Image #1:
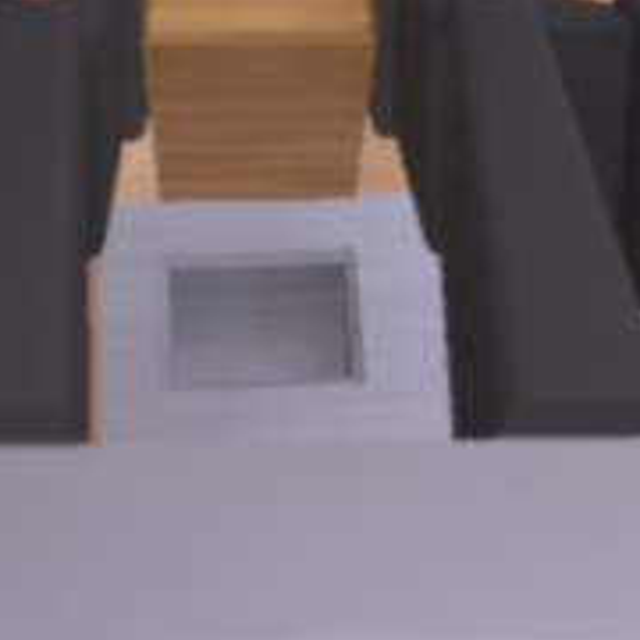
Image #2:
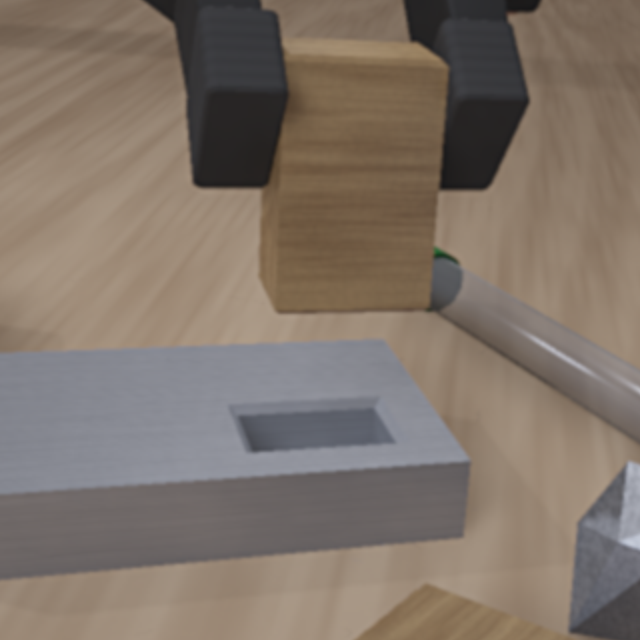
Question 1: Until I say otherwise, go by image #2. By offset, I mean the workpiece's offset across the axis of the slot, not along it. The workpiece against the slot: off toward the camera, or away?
toward the camera

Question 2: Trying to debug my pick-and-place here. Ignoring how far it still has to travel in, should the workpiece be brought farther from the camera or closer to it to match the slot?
Farther

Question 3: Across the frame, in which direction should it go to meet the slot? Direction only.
left

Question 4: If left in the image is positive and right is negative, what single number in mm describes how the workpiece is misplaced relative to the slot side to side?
-3 mm

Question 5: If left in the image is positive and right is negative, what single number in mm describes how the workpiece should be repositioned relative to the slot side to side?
+3 mm
